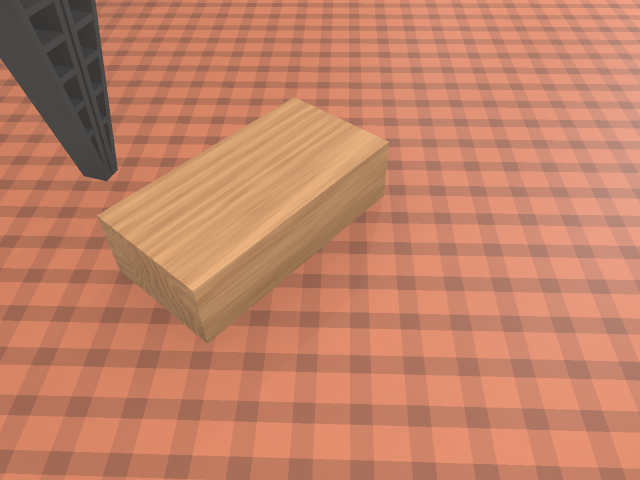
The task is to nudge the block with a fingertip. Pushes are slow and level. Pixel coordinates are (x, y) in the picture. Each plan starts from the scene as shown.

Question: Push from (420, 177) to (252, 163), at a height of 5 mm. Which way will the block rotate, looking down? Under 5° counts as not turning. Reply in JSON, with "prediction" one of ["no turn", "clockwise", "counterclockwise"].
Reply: {"prediction": "counterclockwise"}

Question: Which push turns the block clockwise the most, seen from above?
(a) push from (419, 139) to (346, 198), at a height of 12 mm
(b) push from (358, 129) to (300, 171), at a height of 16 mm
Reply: (a)

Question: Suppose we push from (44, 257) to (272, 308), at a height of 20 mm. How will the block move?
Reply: It slides, and turns counterclockwise by about 20° (seen from above).

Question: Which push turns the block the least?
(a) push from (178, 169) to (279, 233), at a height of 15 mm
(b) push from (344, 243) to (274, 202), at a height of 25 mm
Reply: (b)

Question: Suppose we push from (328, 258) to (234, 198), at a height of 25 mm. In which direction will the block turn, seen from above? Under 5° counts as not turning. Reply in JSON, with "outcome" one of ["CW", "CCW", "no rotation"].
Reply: {"outcome": "CW"}

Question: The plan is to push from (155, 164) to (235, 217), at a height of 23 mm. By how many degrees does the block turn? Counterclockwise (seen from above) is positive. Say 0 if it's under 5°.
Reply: 31

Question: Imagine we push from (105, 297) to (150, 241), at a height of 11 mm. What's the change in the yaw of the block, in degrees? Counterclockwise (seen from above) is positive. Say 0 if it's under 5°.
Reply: -11

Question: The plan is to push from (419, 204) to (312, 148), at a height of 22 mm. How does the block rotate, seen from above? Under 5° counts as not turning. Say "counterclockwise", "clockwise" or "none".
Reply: counterclockwise

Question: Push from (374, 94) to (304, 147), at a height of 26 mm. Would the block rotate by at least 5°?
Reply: No

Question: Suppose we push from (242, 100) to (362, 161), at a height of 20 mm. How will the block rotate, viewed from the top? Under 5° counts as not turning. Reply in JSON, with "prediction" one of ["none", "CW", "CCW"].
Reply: {"prediction": "CW"}
